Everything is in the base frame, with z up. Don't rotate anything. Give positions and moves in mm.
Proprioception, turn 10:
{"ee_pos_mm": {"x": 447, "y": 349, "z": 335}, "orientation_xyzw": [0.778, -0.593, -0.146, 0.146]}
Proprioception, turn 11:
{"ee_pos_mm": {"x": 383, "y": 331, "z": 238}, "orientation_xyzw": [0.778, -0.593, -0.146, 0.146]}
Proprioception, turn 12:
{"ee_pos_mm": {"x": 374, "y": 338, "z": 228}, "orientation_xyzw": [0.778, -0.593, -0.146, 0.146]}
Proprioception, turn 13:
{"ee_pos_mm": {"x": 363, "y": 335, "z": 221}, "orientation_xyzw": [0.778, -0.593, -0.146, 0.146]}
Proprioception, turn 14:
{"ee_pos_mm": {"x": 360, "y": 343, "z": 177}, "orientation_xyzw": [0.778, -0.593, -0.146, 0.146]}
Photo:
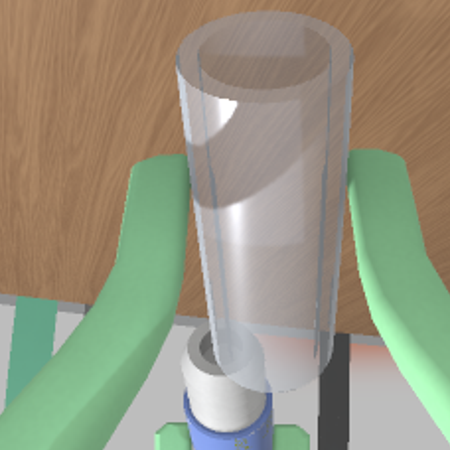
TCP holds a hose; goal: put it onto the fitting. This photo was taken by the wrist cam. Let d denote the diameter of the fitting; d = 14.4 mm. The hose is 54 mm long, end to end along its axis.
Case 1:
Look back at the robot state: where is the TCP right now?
{"x": 360, "y": 343, "z": 177}
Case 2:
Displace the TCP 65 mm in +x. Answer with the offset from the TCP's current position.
{"x": 65, "y": 0, "z": 0}
